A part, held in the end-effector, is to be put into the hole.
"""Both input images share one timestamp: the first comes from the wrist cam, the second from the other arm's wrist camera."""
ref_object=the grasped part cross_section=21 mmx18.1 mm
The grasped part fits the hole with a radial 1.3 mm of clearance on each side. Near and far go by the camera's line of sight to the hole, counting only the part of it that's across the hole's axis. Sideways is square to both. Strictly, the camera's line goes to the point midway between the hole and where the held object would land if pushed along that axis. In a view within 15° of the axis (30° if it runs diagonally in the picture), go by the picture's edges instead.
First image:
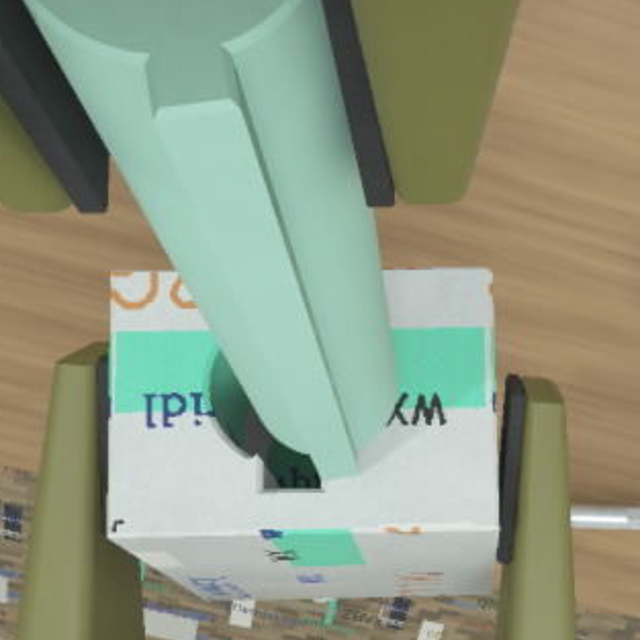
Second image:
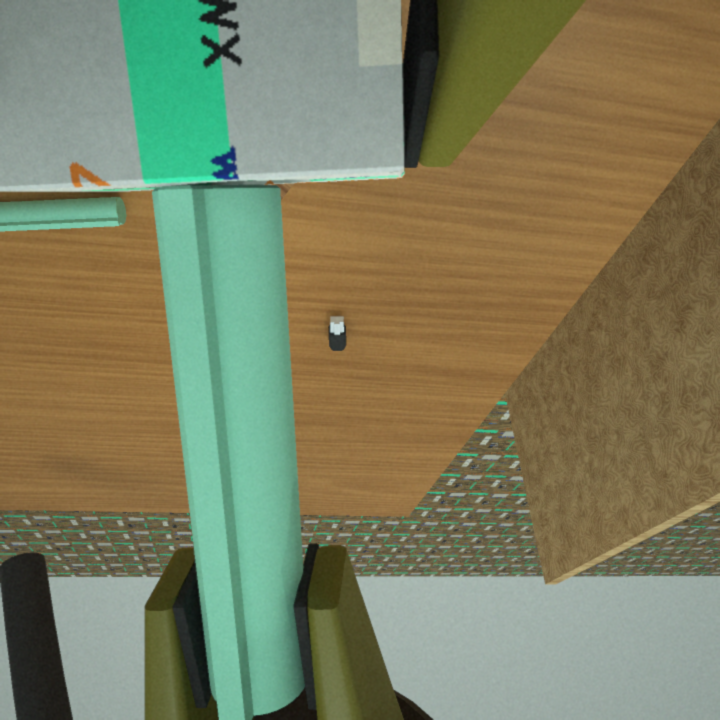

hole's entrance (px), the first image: (290, 384)
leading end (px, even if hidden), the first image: (325, 387)
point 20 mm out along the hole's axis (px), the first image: (264, 327)
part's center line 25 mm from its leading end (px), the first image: (301, 314)
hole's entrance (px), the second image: (247, 183)
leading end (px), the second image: (217, 187)
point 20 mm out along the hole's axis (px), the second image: (259, 319)
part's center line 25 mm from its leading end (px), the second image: (232, 354)
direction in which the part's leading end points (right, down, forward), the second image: [-0.03, -0.96, -0.27]
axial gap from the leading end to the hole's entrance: 0.3 mm
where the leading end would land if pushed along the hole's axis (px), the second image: (216, 184)
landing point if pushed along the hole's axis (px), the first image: (326, 387)
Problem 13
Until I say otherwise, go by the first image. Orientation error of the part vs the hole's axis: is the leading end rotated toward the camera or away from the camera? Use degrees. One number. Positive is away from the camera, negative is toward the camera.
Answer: 1
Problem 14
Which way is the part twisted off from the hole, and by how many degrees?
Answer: Counterclockwise, 9°
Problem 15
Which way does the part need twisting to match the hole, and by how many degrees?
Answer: Clockwise, 9°
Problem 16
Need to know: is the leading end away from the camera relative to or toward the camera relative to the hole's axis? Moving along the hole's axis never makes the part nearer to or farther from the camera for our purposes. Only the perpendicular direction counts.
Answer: toward
